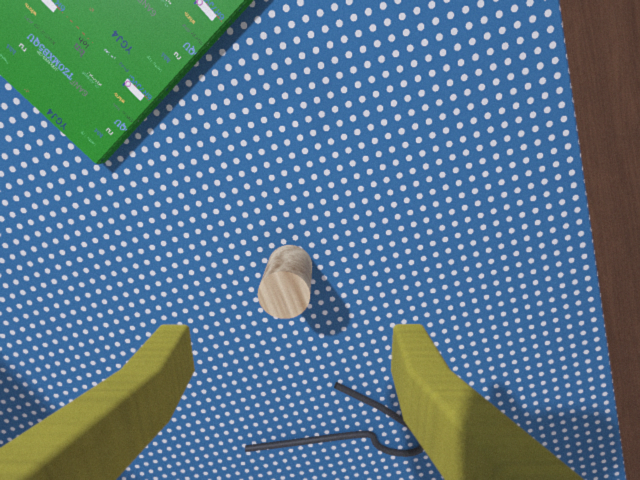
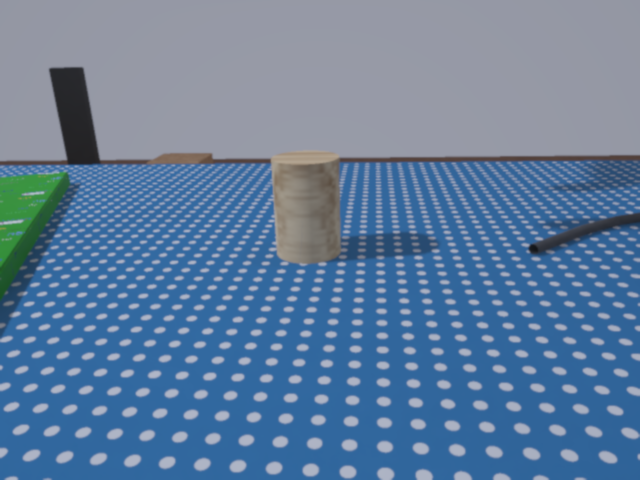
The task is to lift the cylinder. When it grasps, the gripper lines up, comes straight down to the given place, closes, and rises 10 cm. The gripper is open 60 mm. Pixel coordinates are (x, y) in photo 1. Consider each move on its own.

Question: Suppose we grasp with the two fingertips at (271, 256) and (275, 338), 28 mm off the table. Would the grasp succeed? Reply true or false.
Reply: true

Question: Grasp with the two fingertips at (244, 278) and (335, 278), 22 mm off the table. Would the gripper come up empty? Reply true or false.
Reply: false

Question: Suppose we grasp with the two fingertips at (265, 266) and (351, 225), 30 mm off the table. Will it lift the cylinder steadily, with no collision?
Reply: No.
